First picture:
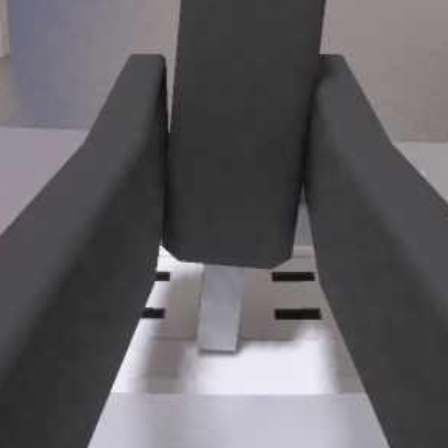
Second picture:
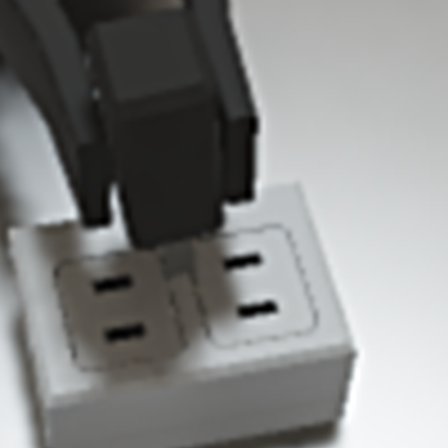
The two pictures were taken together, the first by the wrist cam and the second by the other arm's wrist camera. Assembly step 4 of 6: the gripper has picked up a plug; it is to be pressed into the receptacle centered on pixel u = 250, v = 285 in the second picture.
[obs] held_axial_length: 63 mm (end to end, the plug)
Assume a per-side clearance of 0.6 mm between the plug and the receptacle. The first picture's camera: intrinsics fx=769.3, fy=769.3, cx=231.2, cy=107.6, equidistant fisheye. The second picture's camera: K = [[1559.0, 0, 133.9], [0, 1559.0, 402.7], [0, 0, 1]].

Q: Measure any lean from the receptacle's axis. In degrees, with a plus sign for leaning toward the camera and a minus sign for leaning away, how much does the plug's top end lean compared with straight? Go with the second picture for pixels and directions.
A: +6°

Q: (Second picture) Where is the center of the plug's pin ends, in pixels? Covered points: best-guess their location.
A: (174, 248)

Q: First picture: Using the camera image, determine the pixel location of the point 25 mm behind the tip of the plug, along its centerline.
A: (230, 194)

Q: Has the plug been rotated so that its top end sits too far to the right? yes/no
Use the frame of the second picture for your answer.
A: no

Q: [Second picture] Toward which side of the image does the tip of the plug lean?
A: Right

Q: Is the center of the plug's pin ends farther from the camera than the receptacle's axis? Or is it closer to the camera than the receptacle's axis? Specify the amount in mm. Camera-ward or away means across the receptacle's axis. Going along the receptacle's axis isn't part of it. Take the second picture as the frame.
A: 8.1 mm farther

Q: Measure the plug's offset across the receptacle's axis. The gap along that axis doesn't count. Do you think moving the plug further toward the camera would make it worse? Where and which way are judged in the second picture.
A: No

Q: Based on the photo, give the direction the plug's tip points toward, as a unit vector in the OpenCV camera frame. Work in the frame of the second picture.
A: [0.09, 0.45, 0.89]

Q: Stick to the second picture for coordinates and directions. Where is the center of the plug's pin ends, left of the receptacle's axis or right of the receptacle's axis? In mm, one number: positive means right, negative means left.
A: -16.2

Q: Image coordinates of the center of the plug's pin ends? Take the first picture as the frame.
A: (216, 328)

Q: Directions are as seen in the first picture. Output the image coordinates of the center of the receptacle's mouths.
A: (145, 293)

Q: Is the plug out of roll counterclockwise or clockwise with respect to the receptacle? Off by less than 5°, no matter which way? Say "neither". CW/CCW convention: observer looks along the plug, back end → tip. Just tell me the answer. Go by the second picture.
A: neither

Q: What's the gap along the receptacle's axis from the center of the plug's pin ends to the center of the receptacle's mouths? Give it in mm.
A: 0.9 mm

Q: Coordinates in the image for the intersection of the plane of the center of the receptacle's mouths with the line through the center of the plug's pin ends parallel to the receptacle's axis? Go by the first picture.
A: (216, 333)

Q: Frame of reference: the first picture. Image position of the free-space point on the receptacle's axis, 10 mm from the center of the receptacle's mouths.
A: (142, 247)

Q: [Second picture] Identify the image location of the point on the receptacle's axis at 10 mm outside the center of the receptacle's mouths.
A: (252, 255)

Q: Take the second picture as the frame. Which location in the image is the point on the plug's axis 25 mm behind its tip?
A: (165, 179)

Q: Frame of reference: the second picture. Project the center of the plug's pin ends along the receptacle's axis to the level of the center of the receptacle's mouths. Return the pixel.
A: (174, 250)

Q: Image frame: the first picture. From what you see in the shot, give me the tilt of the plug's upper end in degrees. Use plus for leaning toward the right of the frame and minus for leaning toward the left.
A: 6°

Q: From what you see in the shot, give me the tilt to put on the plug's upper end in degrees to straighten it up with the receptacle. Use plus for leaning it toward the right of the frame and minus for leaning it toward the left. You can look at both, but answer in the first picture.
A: -6°

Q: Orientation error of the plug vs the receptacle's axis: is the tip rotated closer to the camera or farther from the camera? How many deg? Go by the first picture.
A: 4° closer

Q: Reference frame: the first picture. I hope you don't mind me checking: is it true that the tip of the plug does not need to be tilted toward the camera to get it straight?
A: Yes
